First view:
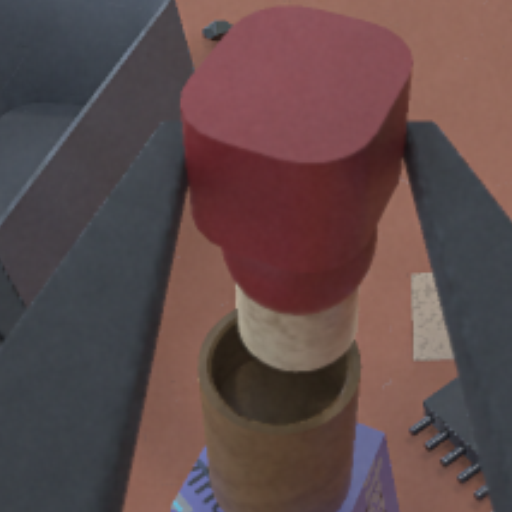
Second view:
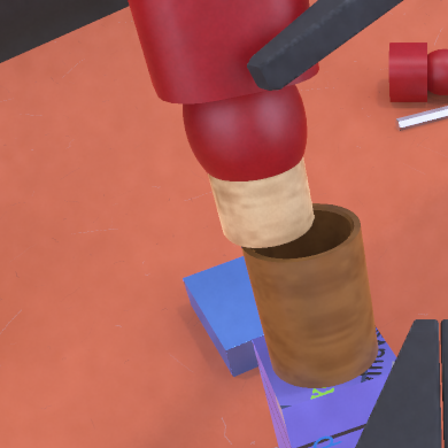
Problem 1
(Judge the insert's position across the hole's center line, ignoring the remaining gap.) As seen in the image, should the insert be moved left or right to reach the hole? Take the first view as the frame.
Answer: Left
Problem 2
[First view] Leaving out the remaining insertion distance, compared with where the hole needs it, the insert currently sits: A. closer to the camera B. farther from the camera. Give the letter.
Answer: B
